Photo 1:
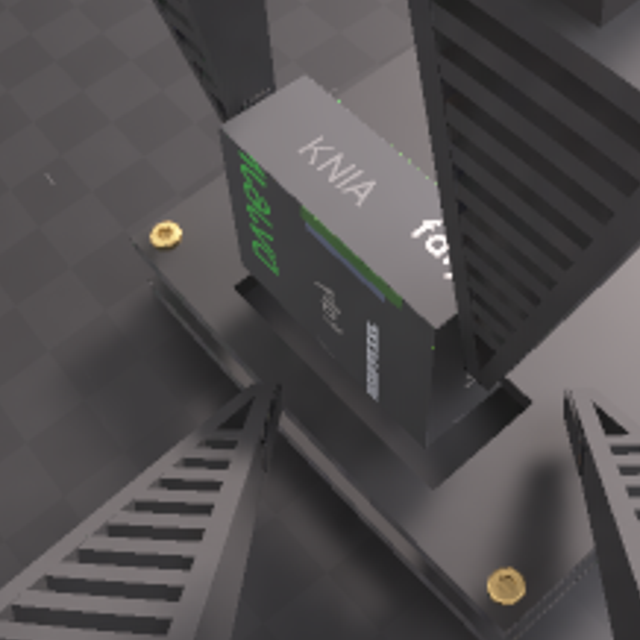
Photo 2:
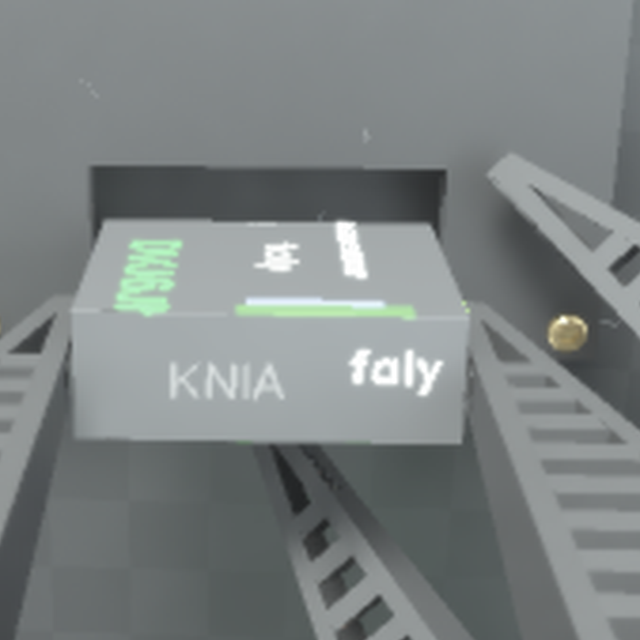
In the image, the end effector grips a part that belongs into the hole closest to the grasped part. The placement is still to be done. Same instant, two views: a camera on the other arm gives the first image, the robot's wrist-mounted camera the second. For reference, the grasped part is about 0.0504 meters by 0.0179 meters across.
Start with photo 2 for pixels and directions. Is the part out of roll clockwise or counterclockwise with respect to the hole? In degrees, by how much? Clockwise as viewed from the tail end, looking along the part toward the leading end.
0°

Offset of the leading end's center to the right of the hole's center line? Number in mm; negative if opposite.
-0.1

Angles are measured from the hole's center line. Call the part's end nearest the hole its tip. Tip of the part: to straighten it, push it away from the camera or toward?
Toward

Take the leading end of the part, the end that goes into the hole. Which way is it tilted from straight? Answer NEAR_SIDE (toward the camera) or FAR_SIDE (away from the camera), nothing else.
FAR_SIDE

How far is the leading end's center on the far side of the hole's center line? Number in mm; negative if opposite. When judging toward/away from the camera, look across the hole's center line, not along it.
2.2
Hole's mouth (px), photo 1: (377, 343)
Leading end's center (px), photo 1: (366, 324)
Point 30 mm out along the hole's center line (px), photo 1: (369, 254)
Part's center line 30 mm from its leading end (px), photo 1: (364, 221)
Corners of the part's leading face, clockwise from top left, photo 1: (242, 265), (315, 215), (500, 386), (424, 449)
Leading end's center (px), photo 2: (266, 275)
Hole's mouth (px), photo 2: (266, 239)
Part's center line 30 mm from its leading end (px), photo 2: (268, 353)
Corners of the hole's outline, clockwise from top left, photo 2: (88, 165), (447, 169), (438, 311), (92, 307)
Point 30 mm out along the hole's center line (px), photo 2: (267, 319)
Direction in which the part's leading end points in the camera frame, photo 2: [0.01, -0.25, 0.97]
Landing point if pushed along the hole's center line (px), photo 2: (266, 251)
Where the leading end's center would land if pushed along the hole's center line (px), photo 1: (368, 350)

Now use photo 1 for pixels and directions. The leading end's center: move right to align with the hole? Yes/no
Yes

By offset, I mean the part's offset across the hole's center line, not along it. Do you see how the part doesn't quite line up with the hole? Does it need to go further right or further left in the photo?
It needs to go further right.
